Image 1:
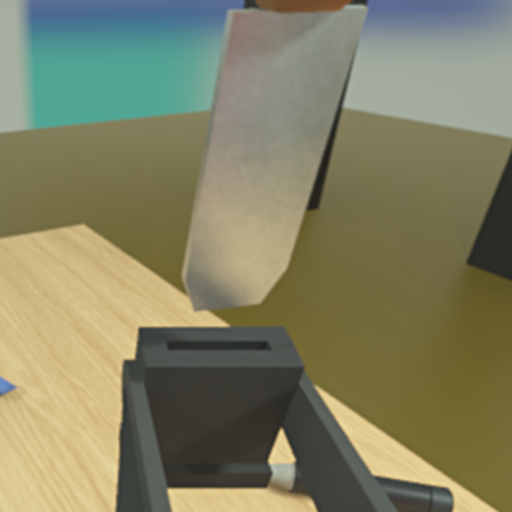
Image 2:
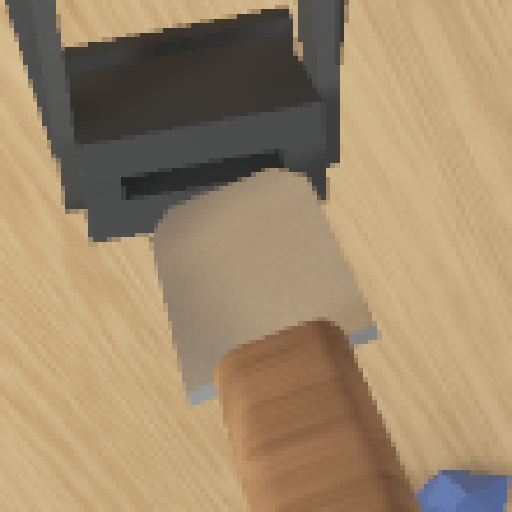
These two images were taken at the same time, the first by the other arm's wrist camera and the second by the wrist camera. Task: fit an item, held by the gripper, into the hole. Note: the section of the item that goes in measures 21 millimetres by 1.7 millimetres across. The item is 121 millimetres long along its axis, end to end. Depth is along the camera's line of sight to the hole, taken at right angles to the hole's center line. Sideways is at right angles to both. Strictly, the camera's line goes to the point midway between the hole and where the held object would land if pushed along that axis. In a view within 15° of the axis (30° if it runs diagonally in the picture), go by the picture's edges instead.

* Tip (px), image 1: (226, 306)
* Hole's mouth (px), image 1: (218, 345)
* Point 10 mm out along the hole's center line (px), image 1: (227, 308)
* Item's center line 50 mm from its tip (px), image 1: (297, 15)
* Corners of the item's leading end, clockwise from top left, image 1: (192, 309), (257, 301), (259, 303), (194, 312)
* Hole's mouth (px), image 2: (203, 174)
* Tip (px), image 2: (221, 190)
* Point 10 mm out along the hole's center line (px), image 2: (212, 201)
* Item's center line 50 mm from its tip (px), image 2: (280, 362)
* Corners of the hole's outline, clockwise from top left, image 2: (121, 177), (285, 148), (286, 171), (123, 200)
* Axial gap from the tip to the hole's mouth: 0.012 m
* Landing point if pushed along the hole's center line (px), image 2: (210, 158)
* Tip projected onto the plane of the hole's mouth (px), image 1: (215, 351)
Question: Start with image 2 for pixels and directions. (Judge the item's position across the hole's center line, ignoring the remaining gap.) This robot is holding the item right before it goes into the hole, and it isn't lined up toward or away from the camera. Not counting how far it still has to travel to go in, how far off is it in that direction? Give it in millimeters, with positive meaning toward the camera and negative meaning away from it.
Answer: +2 mm
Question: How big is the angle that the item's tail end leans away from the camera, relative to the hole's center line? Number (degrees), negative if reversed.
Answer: 0
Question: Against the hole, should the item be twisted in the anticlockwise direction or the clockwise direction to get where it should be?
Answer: clockwise
